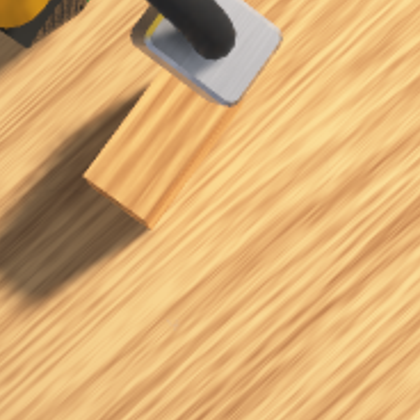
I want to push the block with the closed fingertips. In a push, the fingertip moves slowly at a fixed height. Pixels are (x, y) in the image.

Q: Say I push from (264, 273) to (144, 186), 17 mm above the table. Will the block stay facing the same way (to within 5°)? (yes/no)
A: no

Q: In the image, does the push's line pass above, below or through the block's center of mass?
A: Below it

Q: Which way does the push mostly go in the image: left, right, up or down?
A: left
